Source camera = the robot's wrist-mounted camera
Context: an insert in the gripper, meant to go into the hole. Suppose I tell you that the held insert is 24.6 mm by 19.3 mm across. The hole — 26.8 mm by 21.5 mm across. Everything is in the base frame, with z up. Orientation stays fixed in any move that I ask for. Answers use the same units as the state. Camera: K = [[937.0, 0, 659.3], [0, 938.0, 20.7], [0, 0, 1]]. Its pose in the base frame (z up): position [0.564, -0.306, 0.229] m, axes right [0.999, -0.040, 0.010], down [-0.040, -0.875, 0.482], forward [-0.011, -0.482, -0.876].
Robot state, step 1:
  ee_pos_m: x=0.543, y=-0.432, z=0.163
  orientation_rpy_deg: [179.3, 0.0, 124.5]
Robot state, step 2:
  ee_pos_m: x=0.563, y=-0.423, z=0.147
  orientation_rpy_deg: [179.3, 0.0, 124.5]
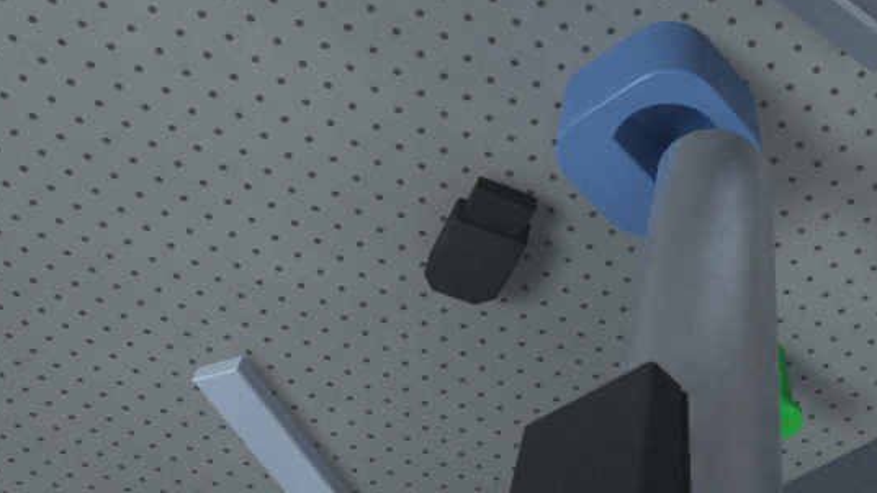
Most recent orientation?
[179.3, 0.0, 124.5]
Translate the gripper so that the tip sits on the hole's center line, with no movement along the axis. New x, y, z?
x=0.553, y=-0.432, z=0.147
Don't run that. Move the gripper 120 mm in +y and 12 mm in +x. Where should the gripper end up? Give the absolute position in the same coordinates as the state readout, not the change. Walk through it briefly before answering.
Now at x=0.563, y=-0.423, z=0.147
Move by x=0.012, y=0.120, z=0.000
x: 0.563 + 0.012 = 0.575
y: -0.423 + 0.120 = -0.303
z: 0.147 + 0.000 = 0.147
So: x=0.575, y=-0.303, z=0.147
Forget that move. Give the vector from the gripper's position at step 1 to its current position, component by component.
x=0.020, y=0.009, z=-0.016
